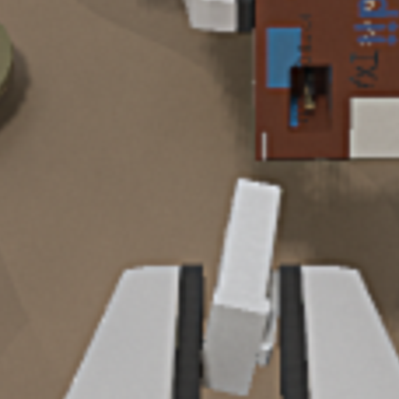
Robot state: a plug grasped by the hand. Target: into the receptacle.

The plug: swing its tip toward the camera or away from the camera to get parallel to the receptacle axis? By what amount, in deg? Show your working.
If it were straight, the plug would be seen about 38° from end-on
It's seen about 39° from end-on
Its back end leans 39 - 38 = 1° away from the camera, so its tip points toward the camera
Final answer: 1° away
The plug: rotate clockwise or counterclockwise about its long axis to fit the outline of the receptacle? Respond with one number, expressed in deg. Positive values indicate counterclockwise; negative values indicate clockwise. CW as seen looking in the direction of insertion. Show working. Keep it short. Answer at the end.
Across its tip, its midline runs from (230, 210) to (273, 219)
Matched to the receptacle, that would run from (230, 213) to (274, 216)
So it's rolled about 10° clockwise
Final answer: 10
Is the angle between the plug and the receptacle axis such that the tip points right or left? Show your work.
Tip at (252, 215)
10 mm back along its center line: (241, 279)
If it were straight, that would be at (253, 279)
The difference has a component of 11.4 px left
At about 10.4 px/mm, that's 11.4 / 10.4 = 1.1 mm
Its back end leans asin(1.1 / 10) = 6° that way, so its tip points right
Final answer: Right
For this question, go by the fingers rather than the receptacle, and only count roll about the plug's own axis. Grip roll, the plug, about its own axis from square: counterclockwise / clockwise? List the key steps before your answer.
Across its tip, its midline runs from (230, 210) to (273, 219)
Square in the fingers, that would run from (230, 213) to (274, 216)
So it's rolled about 10° clockwise
Final answer: Clockwise
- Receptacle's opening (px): (310, 99)
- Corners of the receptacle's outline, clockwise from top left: (289, 64), (333, 64), (330, 133), (288, 133)
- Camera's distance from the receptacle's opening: 16.0 cm
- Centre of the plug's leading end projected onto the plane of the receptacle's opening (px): (250, 105)
